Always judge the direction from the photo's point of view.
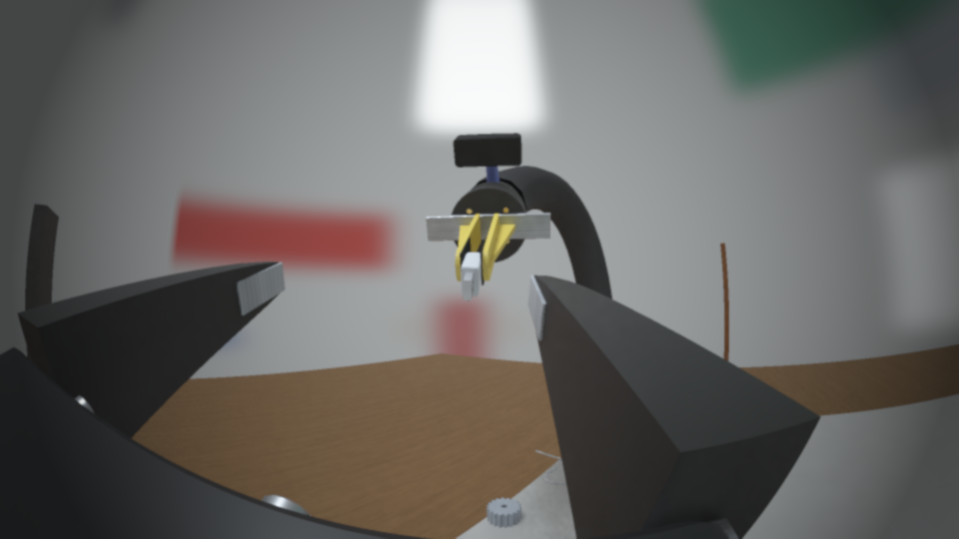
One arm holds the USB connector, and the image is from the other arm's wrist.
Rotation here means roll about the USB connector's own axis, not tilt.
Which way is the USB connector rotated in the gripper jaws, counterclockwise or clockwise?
clockwise

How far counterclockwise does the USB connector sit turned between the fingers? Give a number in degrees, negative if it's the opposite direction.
-4.2

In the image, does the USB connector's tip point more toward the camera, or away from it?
toward
